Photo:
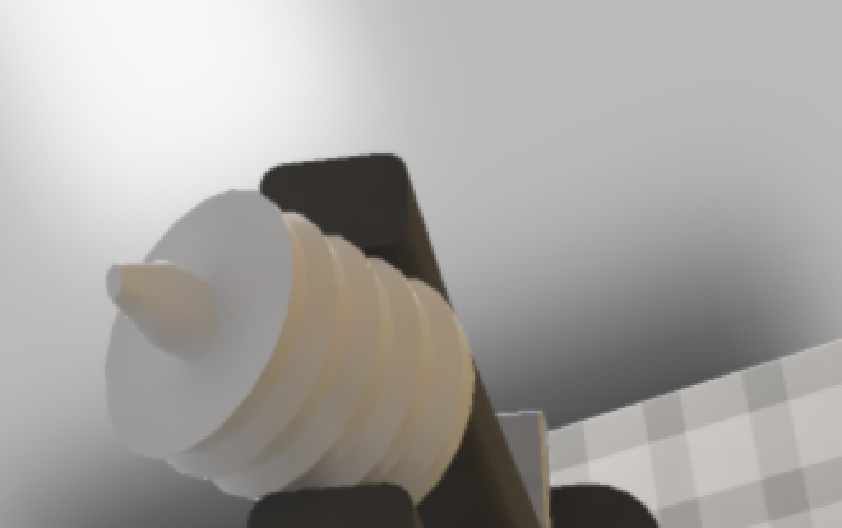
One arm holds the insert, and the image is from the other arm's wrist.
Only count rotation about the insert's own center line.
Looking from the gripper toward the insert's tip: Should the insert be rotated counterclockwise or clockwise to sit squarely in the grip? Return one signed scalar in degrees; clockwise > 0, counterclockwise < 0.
-17
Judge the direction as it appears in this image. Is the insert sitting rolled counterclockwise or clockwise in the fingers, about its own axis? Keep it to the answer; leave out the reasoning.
counterclockwise
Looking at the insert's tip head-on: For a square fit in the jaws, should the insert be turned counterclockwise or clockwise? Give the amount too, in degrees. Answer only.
clockwise, 17°
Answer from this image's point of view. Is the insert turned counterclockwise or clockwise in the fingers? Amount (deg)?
counterclockwise, 17°
